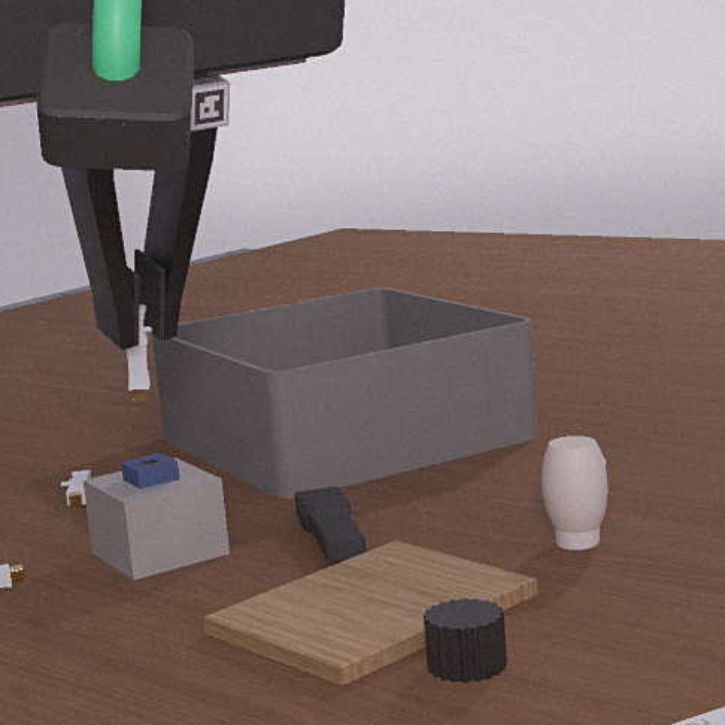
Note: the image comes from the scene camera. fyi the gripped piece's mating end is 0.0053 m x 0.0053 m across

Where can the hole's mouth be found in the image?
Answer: (149, 461)
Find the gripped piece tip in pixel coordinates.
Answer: (140, 398)
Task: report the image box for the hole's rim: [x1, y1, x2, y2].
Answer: [139, 459, 158, 464]
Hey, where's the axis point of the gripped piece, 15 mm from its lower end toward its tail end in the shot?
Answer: (137, 362)
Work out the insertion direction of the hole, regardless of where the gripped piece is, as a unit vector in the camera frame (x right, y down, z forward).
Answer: [0.09, 0.97, 0.23]
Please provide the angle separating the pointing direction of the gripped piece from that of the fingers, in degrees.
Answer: 11 degrees
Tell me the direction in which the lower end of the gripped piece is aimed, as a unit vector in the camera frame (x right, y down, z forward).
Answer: [0.02, 0.94, 0.33]
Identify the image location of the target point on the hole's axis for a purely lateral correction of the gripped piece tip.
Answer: (142, 402)
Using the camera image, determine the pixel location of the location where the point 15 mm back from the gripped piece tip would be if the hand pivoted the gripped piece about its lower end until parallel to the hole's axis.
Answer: (135, 361)
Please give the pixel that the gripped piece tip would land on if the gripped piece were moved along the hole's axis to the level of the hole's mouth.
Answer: (147, 457)
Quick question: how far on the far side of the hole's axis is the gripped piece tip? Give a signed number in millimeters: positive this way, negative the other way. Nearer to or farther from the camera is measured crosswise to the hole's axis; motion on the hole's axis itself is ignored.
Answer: 7.3
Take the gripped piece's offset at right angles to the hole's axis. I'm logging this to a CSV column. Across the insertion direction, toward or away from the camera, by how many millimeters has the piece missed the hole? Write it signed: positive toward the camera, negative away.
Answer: -7.3
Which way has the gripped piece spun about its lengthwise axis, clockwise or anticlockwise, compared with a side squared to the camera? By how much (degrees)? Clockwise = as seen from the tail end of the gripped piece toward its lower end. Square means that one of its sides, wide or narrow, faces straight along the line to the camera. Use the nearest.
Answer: Hard to tell from this view: somewhere between 28 degrees clockwise and 23 degrees anticlockwise. A closer look or another angle would help.
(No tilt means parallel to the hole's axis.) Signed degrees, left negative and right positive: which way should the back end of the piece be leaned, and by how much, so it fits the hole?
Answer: -3°
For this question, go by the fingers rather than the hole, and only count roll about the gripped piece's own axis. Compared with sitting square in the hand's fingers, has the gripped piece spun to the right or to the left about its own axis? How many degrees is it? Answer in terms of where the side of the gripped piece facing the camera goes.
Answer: Hard to tell from this view: somewhere between 74 degrees left and 23 degrees left. A closer look or another angle would help.
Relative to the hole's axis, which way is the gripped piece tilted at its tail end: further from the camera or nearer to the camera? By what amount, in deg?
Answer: nearer, 7 degrees
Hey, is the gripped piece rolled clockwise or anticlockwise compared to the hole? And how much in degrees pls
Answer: Can't tell exactly from this view: probably between 58 degrees clockwise and 6 degrees clockwise. A closer look or another angle would help.
